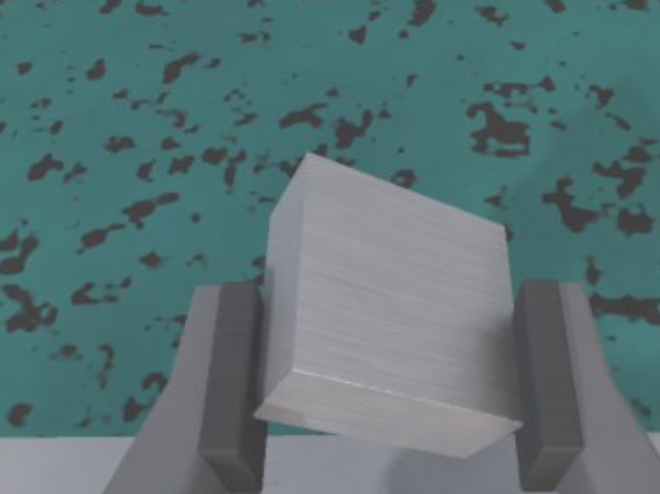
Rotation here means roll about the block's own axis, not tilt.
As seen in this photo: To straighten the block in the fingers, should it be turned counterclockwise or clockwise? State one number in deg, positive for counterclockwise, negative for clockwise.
29
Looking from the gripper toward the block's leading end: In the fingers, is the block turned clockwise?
yes
